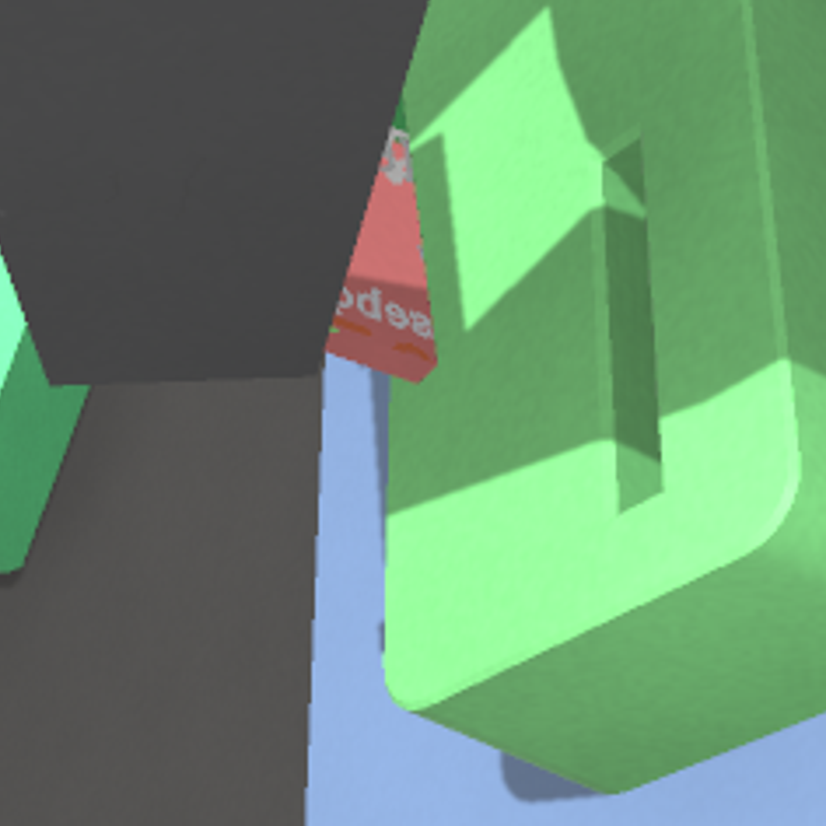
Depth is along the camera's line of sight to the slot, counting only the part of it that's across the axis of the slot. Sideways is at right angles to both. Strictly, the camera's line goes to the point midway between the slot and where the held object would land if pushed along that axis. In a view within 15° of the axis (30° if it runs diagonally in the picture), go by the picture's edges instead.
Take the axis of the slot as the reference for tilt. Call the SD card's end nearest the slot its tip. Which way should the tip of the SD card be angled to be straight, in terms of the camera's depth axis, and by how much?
Away from the camera, 2°
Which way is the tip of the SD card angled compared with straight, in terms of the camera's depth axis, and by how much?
Toward the camera, 2°
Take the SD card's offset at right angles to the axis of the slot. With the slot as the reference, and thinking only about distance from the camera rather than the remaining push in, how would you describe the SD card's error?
Further from the camera than the target
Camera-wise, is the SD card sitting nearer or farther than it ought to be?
farther
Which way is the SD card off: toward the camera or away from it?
Away from the camera, 16.6 mm.
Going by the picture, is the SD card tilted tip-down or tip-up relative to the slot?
tip-up
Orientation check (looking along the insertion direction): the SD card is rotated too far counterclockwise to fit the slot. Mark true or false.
True
